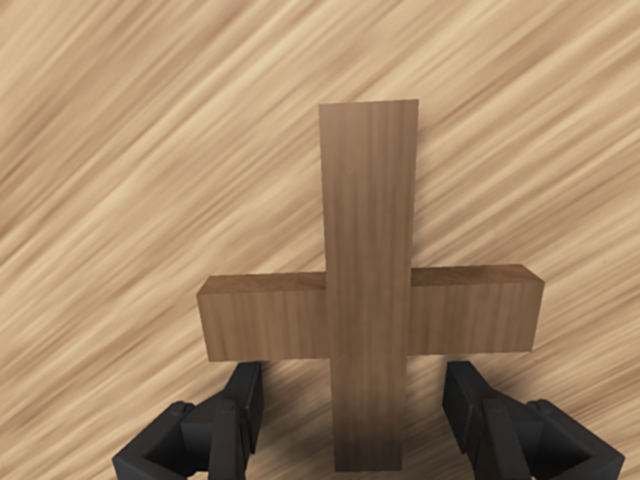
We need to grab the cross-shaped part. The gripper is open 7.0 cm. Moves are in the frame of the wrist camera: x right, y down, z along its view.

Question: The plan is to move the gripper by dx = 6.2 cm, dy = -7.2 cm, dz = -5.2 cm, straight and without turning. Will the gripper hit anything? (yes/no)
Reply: yes

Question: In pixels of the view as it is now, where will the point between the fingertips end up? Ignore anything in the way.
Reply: (636, 168)

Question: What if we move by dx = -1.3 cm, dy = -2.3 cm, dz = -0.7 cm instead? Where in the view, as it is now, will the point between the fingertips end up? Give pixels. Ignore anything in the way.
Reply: (320, 328)

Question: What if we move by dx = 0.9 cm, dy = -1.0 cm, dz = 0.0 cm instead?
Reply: (377, 358)
